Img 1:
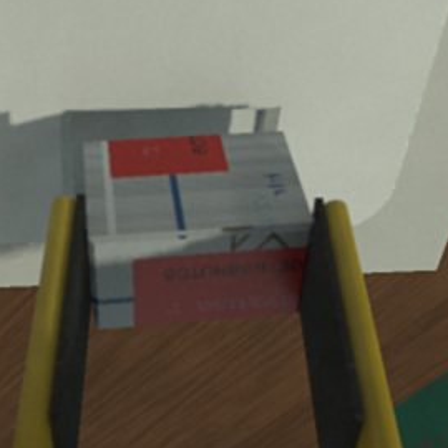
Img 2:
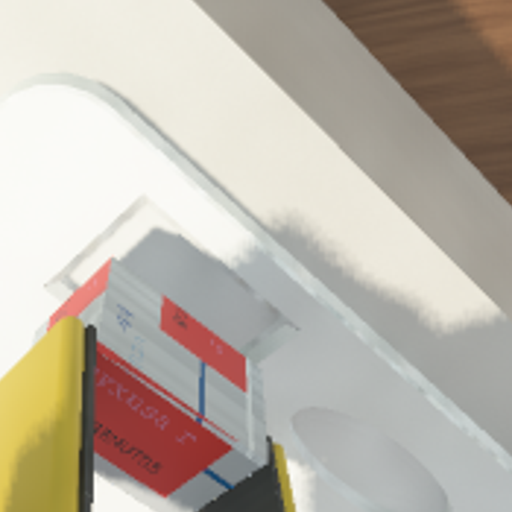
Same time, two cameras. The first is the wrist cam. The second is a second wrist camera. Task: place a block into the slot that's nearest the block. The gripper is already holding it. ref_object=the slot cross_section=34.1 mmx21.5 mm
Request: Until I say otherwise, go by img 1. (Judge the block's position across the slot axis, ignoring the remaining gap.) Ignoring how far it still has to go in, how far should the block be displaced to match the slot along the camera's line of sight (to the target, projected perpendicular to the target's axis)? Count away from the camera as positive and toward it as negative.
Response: +4 mm

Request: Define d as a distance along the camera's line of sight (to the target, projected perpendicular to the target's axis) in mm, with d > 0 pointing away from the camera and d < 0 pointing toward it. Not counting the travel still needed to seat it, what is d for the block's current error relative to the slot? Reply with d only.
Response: -4

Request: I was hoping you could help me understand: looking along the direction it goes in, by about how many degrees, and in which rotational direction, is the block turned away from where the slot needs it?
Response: 2° counterclockwise

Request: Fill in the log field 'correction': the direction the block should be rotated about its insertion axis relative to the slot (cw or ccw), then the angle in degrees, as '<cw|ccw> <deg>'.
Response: cw 2
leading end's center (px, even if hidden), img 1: (182, 179)
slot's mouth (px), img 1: (168, 164)
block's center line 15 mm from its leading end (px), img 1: (193, 242)
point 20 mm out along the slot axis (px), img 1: (180, 244)
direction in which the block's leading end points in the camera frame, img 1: [-0.12, -0.63, 0.76]
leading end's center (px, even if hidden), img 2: (149, 347)
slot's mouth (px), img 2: (172, 309)
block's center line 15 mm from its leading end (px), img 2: (143, 407)
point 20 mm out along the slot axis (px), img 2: (169, 384)
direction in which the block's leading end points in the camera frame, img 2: [0.09, -0.60, 0.80]
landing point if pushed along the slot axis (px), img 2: (151, 317)
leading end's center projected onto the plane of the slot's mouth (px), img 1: (177, 148)

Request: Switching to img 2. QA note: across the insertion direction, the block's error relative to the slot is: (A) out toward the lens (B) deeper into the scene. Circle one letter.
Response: B

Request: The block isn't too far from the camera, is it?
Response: Yes, it is.

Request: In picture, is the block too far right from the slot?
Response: No

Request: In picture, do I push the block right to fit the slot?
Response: Yes
